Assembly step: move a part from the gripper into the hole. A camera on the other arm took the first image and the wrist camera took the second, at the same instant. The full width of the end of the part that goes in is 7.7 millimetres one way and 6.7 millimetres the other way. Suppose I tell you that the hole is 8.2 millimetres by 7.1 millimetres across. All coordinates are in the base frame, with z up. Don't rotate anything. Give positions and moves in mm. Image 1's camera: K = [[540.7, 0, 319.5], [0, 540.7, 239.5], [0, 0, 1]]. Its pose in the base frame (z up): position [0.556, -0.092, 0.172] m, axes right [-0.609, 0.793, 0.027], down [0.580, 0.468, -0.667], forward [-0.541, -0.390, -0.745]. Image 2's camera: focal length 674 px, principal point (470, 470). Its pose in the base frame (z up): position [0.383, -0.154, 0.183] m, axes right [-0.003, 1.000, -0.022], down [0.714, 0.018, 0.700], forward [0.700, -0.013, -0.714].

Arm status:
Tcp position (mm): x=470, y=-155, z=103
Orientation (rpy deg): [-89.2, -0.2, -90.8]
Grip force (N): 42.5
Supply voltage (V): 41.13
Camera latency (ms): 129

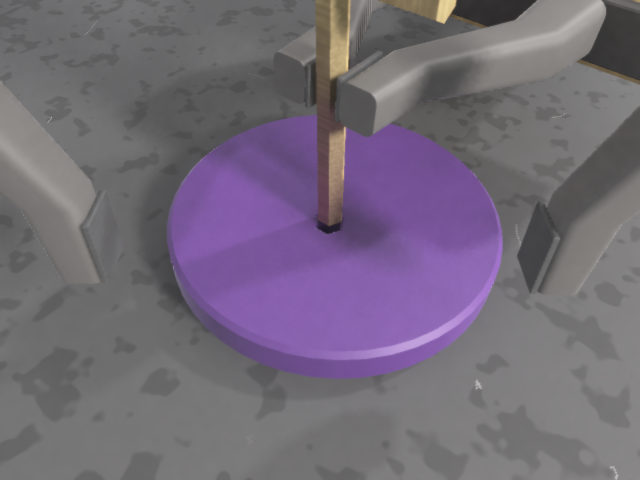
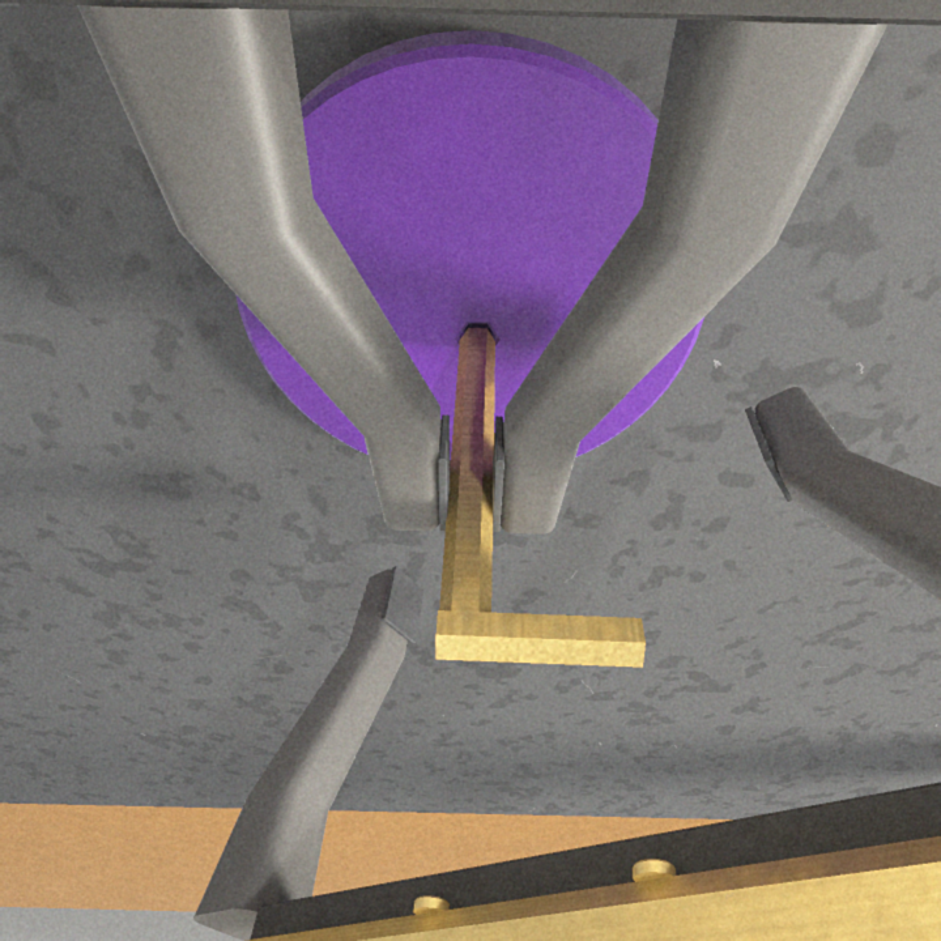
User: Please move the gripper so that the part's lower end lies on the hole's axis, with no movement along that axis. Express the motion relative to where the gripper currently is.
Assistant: x=1, y=0, z=0
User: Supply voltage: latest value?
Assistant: 41.13 V
